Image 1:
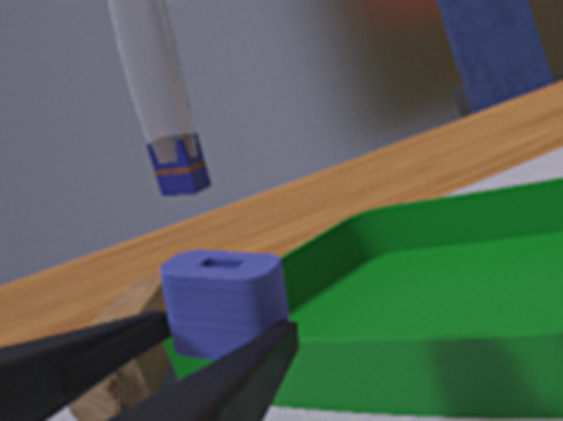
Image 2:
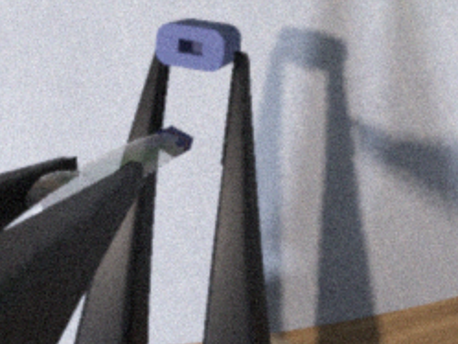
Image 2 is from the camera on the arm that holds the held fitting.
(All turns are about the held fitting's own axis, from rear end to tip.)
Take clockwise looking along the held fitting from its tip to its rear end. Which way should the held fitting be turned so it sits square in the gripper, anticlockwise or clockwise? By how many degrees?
clockwise, 23°
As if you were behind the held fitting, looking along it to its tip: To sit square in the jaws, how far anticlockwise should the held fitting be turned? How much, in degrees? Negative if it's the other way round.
23
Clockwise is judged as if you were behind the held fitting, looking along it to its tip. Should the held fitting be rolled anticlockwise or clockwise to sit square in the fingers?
anticlockwise
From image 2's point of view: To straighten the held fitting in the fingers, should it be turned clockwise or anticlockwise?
anticlockwise
